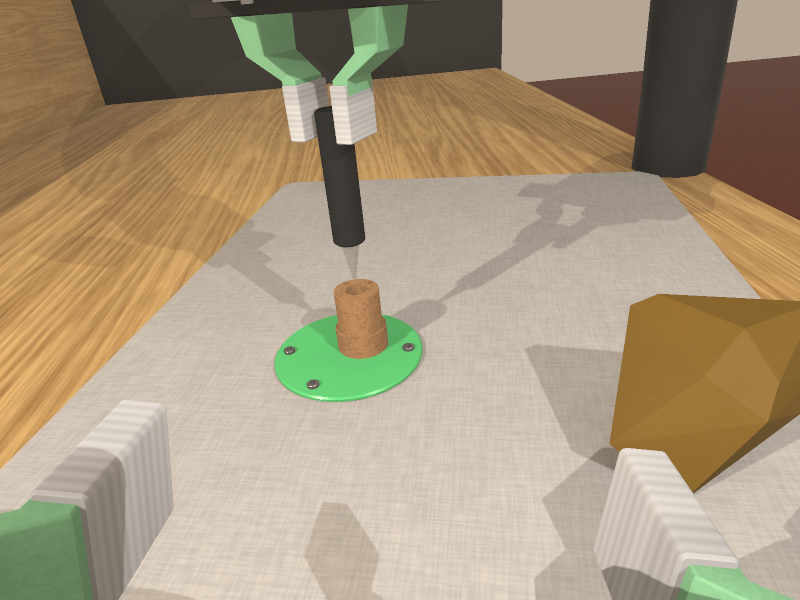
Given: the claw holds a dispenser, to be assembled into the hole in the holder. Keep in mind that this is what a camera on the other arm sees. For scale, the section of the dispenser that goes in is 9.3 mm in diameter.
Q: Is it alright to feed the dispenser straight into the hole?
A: Yes. It's lined up and straight, so guide it straight in.
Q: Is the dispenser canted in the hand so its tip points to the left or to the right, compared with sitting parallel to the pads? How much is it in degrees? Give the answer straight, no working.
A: 0°
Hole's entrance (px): (356, 289)
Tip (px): (354, 278)
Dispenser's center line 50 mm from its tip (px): (342, 186)
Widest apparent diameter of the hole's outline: 22 px
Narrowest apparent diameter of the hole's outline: 10 px
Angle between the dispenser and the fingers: 0°
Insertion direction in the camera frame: [0.08, 0.86, 0.50]
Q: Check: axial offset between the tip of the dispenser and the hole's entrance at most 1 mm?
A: No
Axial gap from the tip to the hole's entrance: 7 mm
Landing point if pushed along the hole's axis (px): (356, 289)
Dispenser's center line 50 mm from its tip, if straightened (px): (342, 186)
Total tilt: 0°
